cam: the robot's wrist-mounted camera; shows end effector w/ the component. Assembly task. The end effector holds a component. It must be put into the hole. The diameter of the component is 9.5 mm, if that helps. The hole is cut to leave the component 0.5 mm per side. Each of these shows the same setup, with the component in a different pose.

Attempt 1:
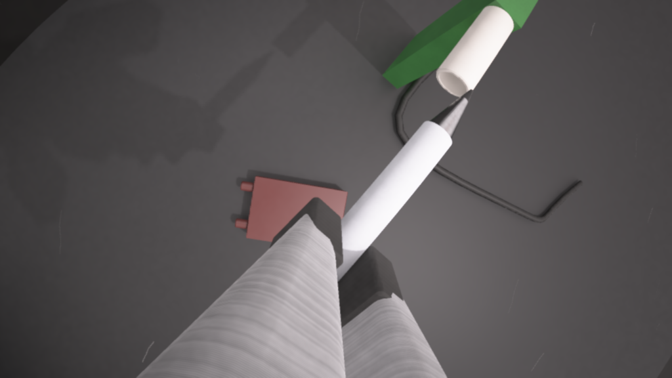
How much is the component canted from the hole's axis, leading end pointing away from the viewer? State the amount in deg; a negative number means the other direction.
3

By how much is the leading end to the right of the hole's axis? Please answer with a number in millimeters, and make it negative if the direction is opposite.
6

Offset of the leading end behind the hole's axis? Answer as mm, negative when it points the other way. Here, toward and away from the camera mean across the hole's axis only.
-8
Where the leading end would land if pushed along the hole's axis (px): [475, 84]

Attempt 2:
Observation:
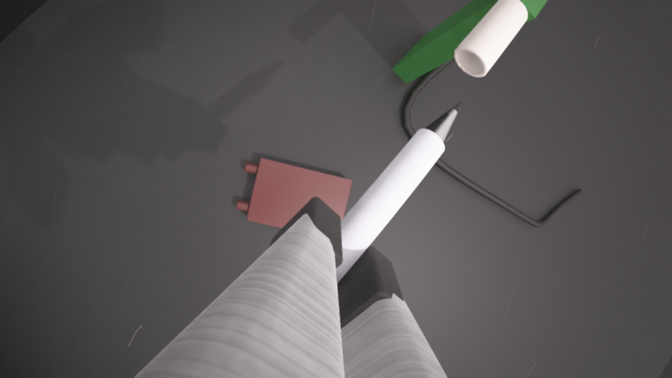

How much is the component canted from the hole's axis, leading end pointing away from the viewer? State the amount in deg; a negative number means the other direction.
10

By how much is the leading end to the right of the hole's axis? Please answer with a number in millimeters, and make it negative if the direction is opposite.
6

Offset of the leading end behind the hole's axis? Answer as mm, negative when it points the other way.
2
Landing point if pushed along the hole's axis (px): [481, 76]

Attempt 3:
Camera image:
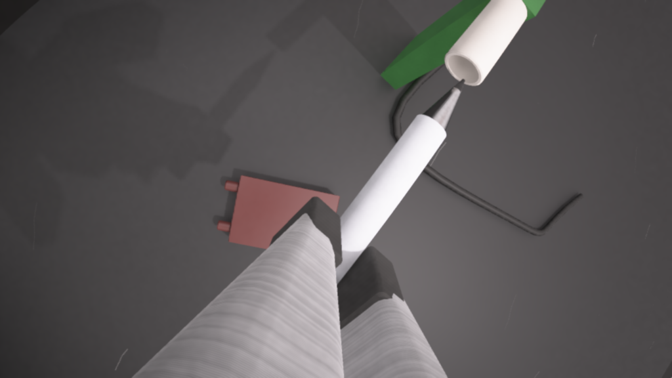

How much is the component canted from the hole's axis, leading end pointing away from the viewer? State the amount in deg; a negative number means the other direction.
-1

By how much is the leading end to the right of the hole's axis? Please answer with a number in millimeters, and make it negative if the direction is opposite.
2

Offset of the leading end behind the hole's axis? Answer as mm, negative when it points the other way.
2
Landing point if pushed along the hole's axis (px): [466, 76]

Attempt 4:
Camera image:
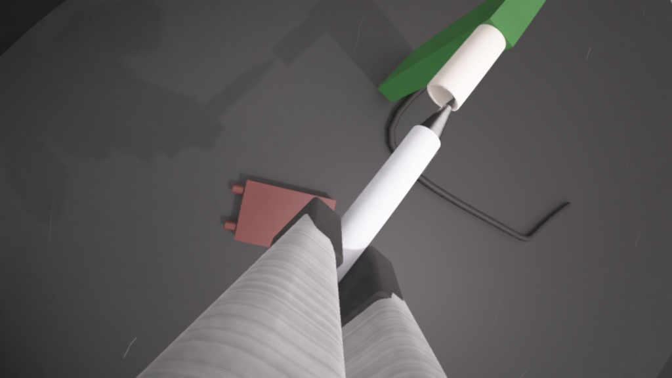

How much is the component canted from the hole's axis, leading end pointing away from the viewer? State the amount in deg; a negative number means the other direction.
9

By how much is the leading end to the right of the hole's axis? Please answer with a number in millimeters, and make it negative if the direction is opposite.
3

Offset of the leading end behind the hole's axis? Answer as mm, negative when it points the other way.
-5
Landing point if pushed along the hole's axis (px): [454, 98]

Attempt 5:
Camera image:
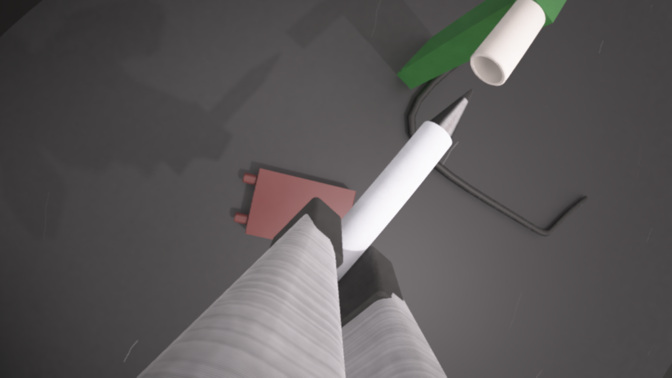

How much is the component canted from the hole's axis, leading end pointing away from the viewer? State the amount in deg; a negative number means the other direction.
0

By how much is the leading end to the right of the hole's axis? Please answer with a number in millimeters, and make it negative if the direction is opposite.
0

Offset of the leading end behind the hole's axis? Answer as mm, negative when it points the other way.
0
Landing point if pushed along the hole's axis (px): [487, 70]

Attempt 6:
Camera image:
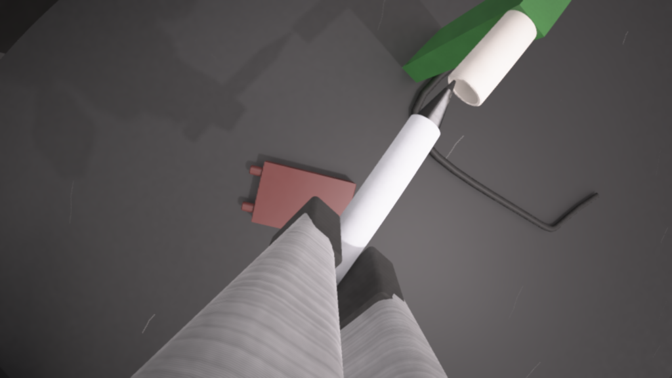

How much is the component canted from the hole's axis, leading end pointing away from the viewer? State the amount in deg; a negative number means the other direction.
10

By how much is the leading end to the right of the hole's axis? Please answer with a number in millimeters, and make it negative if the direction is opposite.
-4

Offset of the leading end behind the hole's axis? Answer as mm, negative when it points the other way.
-1
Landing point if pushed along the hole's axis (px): [455, 80]

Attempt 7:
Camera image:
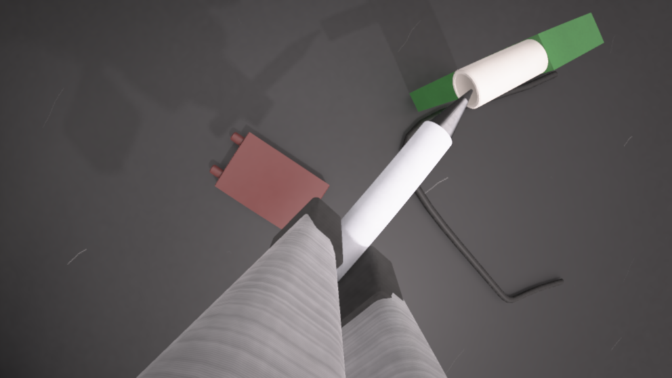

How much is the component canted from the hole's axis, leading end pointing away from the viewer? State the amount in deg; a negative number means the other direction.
2

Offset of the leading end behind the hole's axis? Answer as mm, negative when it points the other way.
-5
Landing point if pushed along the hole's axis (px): [474, 88]

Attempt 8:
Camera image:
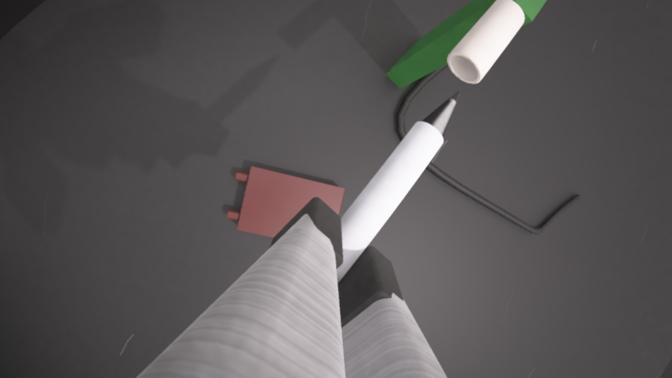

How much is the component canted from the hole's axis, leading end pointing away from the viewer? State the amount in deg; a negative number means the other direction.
5

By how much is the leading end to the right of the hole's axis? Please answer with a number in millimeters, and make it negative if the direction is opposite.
3

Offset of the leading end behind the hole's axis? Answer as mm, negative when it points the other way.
1
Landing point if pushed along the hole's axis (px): [471, 76]
